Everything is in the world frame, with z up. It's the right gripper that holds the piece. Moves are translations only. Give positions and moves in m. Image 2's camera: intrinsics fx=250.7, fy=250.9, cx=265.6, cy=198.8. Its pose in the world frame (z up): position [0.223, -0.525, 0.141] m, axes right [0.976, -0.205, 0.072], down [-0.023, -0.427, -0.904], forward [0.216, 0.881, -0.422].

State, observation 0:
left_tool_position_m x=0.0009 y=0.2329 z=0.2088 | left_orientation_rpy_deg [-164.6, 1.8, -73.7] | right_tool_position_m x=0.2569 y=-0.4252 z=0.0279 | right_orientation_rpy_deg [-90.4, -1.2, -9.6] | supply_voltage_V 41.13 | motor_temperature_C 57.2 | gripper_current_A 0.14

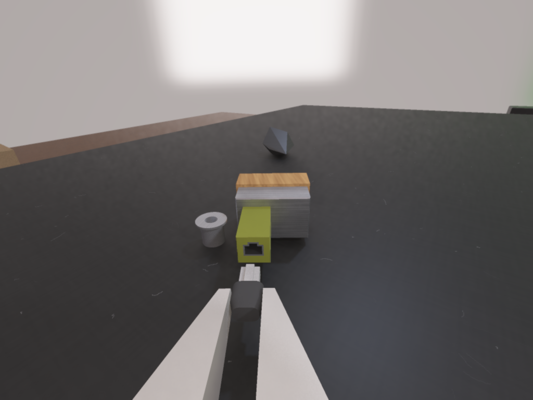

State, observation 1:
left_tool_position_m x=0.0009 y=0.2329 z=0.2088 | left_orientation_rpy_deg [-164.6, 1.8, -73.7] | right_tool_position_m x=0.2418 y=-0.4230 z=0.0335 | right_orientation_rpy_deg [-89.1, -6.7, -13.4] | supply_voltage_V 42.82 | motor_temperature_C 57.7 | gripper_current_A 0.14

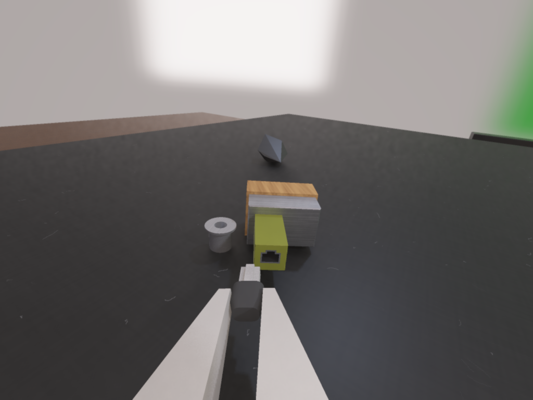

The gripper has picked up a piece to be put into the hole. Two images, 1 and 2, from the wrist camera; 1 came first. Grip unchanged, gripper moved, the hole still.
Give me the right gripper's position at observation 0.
x=0.2569 y=-0.4252 z=0.0279
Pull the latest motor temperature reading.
57.7 C
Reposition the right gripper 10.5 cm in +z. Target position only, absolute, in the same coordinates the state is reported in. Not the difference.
x=0.2418 y=-0.4230 z=0.1385
